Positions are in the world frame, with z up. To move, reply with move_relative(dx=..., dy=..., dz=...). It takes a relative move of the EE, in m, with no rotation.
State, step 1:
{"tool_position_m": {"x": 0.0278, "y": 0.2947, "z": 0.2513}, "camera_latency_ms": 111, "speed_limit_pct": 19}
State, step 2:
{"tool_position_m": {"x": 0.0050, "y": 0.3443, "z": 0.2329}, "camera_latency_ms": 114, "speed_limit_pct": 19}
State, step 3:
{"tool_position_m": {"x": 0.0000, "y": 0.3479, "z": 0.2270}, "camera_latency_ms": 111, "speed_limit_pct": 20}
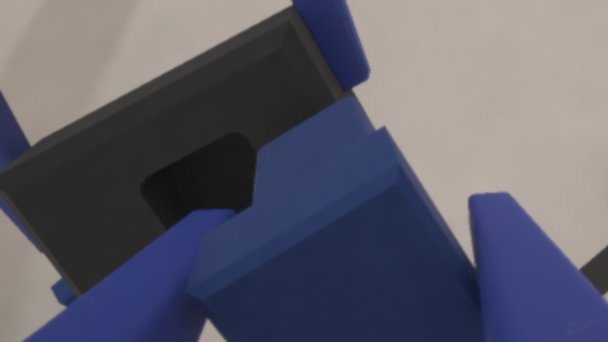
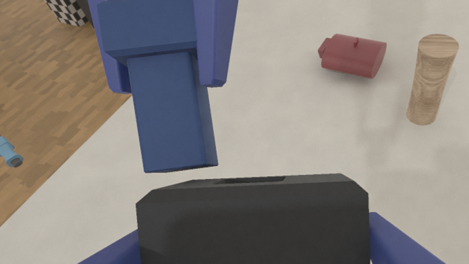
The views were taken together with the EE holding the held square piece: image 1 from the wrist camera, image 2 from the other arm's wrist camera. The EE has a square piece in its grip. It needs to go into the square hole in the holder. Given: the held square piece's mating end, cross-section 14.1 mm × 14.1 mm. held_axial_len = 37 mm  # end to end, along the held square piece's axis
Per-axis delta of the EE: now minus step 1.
{"x": -0.0278, "y": 0.0532, "z": -0.0243}
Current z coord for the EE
0.2270 m
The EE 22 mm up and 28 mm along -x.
move_relative(dx=-0.0280, dy=0.0000, dz=0.0220)
